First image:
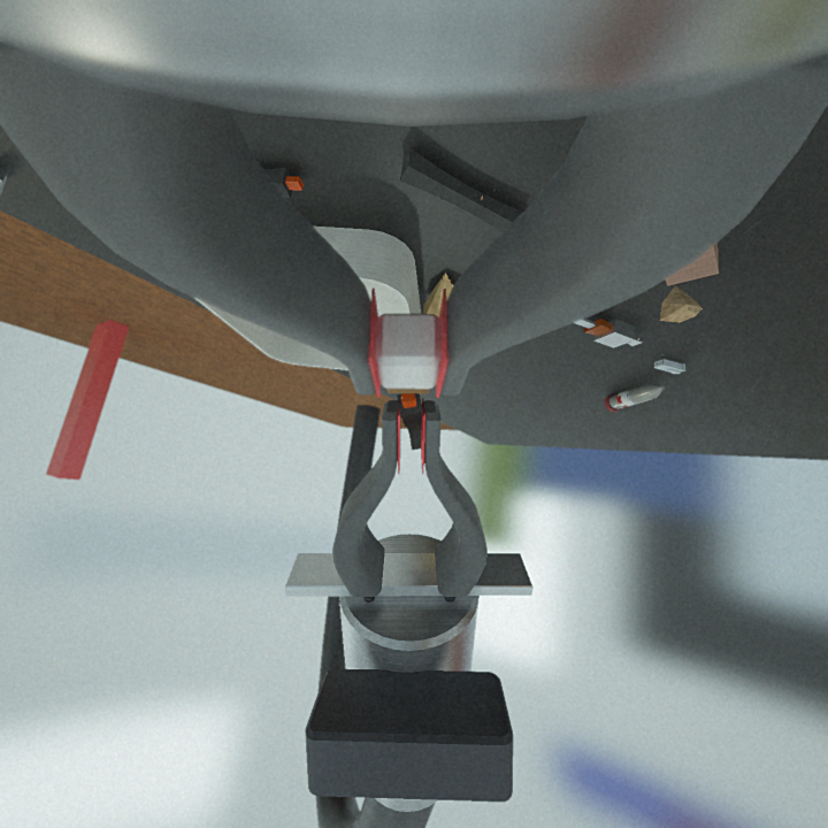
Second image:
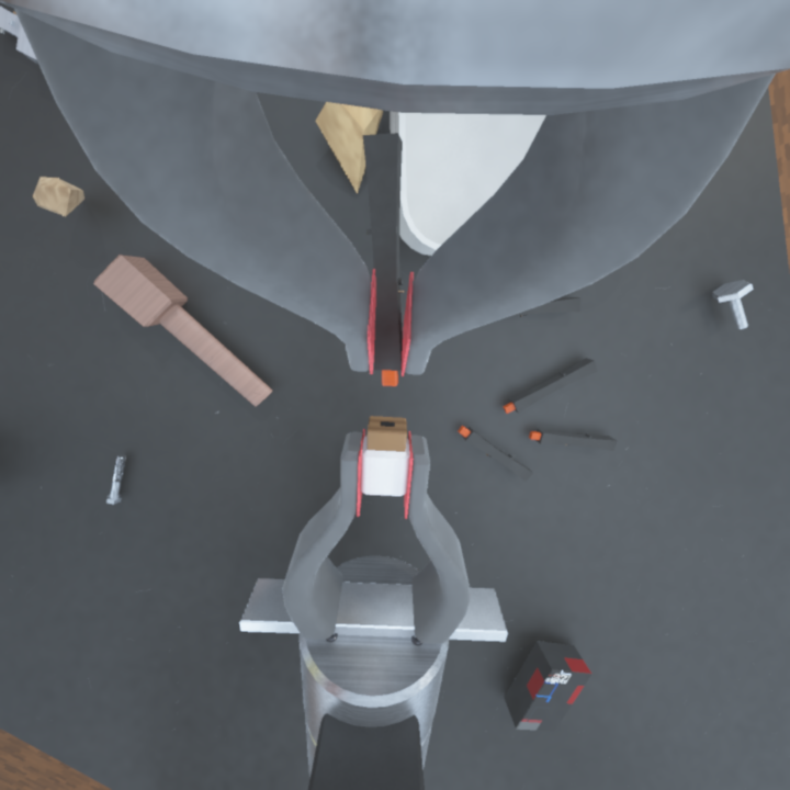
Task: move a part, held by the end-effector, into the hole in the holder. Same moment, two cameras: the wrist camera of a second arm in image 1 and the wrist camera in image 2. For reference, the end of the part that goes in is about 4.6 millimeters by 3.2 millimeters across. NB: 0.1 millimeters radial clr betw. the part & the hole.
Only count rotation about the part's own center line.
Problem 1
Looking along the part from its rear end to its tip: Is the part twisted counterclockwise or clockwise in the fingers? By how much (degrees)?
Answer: clockwise, 8 deg
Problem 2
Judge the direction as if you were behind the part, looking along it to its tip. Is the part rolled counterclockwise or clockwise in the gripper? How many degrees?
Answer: clockwise, 8 deg
